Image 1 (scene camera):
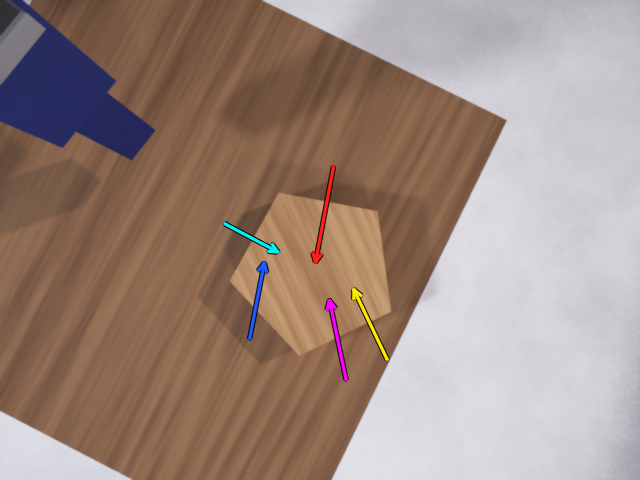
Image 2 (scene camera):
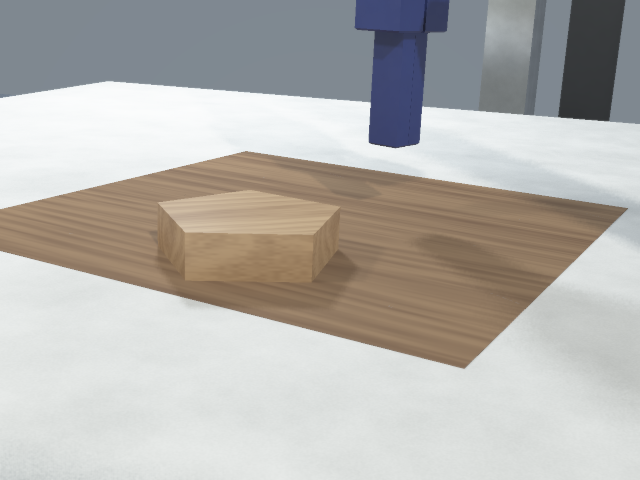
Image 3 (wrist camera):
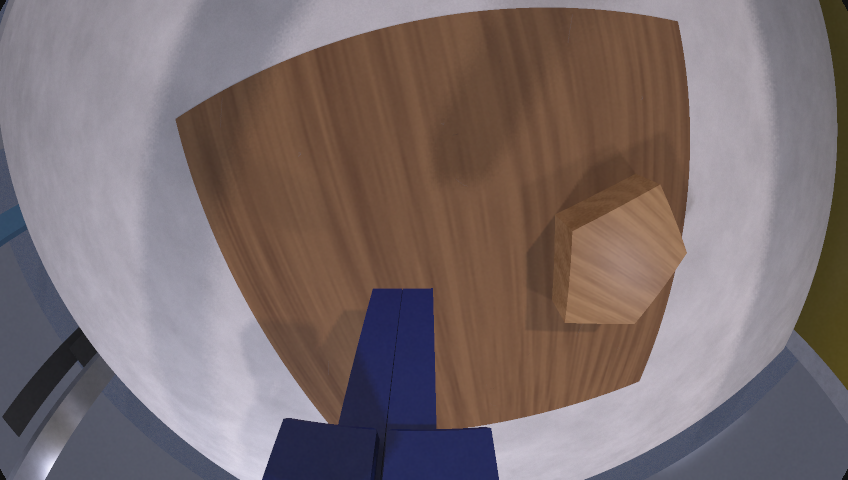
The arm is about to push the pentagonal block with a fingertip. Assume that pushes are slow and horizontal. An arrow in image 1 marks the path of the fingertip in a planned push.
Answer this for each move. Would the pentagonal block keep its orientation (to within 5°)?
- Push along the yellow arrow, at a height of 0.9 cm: No.
